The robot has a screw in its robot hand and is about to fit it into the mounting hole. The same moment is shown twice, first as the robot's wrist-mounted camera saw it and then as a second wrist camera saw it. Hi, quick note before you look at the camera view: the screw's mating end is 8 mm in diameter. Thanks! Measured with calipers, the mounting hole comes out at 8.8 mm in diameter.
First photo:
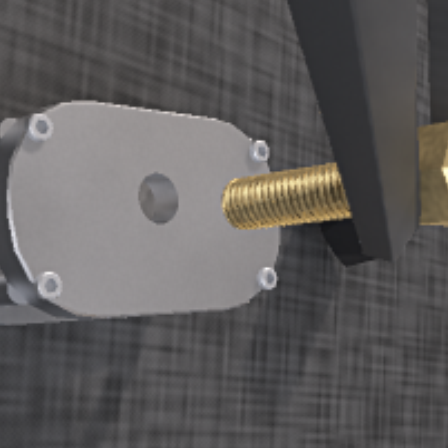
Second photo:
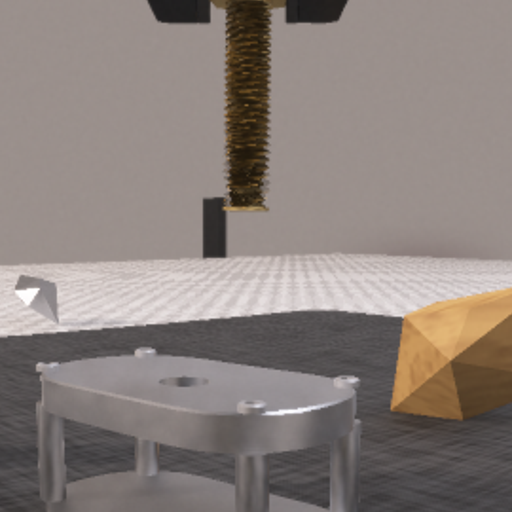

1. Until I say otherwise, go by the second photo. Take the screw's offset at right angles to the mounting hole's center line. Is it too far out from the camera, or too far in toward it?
Too far in toward the camera, 3.4 mm.

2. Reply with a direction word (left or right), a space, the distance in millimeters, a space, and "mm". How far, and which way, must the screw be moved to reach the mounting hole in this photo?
left 10.3 mm
